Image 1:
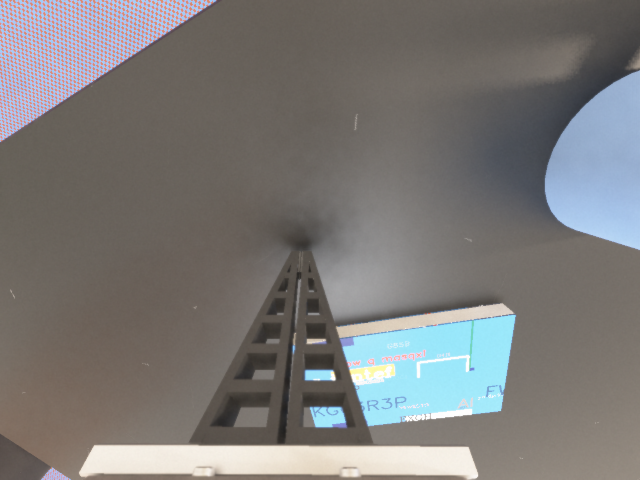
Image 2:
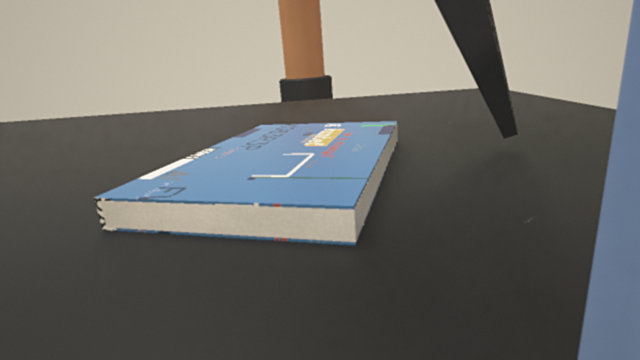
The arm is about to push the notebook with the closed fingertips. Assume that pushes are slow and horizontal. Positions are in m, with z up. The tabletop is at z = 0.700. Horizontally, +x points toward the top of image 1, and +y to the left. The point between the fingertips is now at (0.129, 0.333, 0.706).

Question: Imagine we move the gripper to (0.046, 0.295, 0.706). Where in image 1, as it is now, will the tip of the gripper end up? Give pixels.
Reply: (361, 368)

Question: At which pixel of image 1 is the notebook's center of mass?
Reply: (400, 373)

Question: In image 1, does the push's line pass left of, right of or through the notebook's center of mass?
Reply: Left of it

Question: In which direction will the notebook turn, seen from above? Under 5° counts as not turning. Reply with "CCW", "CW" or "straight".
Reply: CCW

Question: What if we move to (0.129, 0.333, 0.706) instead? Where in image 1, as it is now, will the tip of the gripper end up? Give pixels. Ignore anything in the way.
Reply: (301, 256)

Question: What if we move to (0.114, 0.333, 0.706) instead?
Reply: (302, 279)

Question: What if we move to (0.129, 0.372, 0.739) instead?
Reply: (198, 289)

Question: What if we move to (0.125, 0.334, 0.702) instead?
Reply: (299, 259)
